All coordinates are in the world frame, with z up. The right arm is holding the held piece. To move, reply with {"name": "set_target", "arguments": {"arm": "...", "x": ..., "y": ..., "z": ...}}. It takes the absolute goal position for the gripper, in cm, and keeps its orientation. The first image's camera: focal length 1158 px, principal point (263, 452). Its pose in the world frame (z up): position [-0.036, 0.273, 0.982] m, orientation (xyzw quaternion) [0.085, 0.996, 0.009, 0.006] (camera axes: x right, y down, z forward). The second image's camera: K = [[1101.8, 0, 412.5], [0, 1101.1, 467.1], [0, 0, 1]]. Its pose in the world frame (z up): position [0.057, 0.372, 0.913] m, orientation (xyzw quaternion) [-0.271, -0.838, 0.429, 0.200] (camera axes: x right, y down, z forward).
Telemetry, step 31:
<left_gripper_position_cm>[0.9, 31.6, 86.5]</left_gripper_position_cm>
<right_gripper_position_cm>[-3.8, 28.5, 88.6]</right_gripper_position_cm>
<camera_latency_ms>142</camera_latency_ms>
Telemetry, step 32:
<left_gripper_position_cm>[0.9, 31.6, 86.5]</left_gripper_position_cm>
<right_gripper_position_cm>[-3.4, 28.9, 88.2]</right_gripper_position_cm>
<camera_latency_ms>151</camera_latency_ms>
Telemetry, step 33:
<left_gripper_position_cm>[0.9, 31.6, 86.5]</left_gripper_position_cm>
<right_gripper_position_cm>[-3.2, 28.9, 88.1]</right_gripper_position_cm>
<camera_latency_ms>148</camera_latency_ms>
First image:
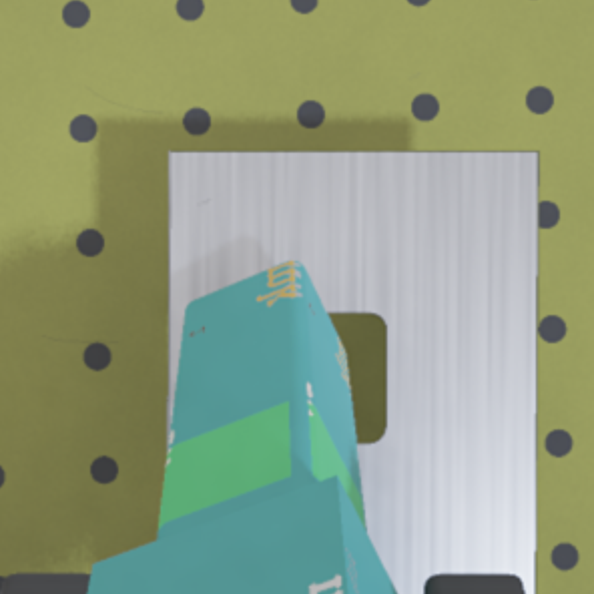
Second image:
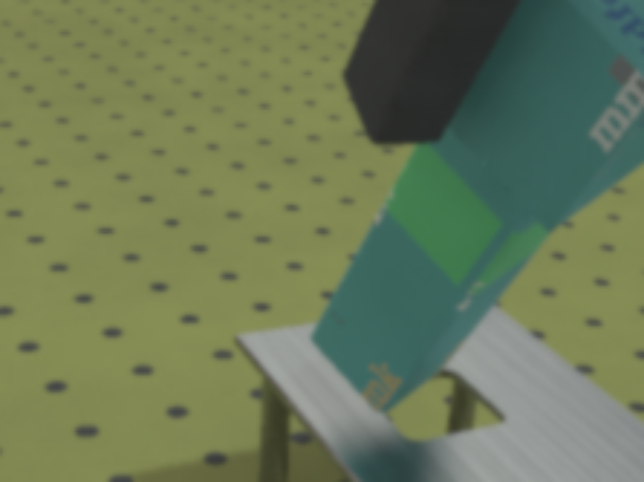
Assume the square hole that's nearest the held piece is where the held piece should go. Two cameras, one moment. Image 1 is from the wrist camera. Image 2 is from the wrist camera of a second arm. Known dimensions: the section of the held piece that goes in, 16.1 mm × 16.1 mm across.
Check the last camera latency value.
148 ms
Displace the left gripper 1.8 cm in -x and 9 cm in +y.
{"name": "set_target", "arguments": {"arm": "left", "x": -0.9, "y": 40.6, "z": 86.5}}
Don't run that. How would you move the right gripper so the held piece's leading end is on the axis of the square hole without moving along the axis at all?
{"name": "set_target", "arguments": {"arm": "right", "x": -3.8, "y": 29.5, "z": 88.1}}
